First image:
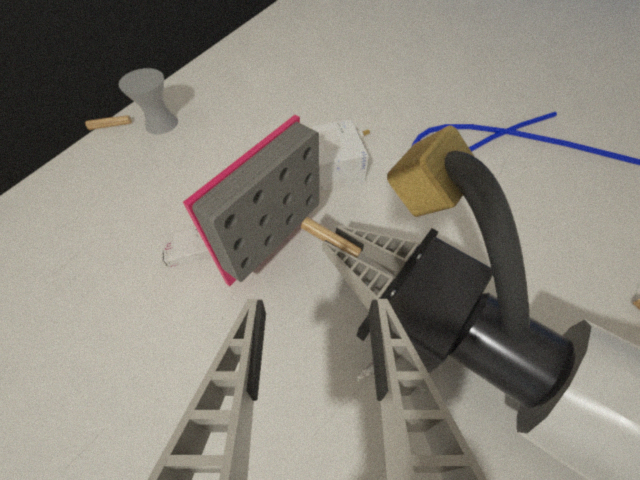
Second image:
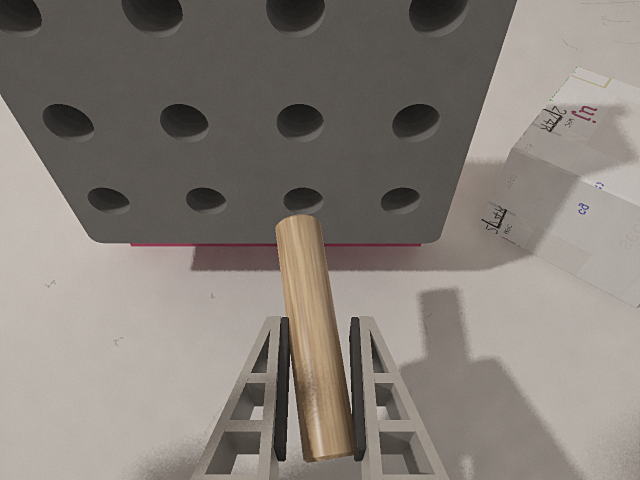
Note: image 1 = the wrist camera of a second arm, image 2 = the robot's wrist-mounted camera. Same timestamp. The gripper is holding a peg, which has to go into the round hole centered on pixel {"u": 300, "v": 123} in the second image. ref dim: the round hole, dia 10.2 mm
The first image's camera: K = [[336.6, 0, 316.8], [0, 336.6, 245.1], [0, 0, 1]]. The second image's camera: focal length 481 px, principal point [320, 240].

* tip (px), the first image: [303, 222]
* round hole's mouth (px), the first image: [287, 198]
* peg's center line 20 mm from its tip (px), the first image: [326, 235]
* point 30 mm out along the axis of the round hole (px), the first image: [320, 218]
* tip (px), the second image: [297, 223]
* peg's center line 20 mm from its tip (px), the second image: [310, 311]
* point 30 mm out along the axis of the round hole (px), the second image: [296, 234]
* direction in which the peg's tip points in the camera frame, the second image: [-0.15, -0.90, 0.42]
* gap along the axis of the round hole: 15 mm
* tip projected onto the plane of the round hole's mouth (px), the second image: [299, 175]
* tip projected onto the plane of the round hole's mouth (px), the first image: [288, 212]
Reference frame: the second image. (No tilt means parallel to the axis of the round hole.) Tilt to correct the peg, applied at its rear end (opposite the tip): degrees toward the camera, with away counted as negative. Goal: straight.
12°
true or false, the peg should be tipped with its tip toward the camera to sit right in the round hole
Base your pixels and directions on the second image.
false
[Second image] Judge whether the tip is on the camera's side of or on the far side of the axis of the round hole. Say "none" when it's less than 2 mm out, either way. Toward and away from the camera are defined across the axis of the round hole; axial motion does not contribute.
far side
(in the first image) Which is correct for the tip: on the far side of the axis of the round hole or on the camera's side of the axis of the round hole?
far side
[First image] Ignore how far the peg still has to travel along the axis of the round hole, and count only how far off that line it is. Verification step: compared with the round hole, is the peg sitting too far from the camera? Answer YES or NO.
YES
